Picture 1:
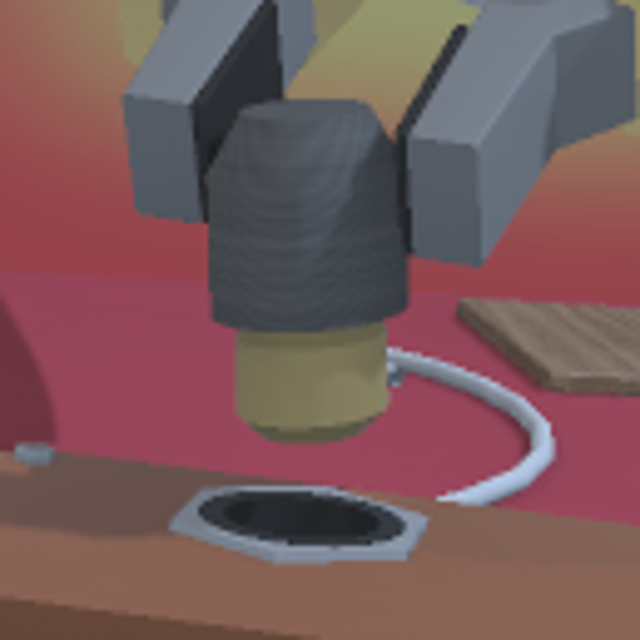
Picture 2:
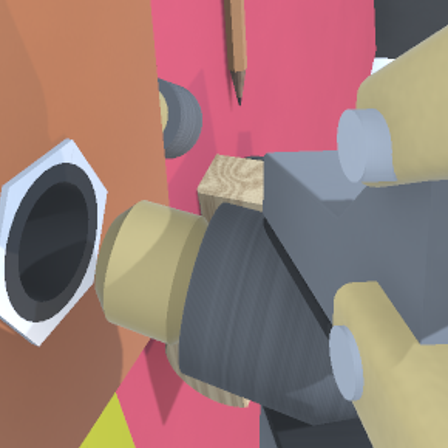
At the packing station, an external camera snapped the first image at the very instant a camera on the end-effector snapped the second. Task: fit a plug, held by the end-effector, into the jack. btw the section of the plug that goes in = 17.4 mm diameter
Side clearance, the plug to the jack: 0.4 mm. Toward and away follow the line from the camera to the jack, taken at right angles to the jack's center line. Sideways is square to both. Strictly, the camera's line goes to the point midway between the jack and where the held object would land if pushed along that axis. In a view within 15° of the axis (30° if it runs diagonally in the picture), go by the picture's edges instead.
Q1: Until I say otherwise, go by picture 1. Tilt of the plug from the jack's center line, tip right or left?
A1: right

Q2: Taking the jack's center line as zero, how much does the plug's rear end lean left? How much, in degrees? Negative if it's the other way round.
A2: 8

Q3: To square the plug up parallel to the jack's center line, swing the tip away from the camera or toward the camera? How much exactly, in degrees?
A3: toward, 3 degrees

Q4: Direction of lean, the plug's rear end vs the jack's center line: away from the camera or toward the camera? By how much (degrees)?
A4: toward, 3 degrees
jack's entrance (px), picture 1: [302, 517]
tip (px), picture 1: [313, 429]
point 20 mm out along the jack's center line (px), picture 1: [324, 343]
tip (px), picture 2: [113, 254]
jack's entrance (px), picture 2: [56, 240]
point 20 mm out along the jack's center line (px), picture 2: [175, 272]
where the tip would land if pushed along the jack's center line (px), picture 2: [57, 239]
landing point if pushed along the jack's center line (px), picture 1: [302, 518]

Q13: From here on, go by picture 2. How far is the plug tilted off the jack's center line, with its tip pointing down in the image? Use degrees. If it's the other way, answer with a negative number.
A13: -3
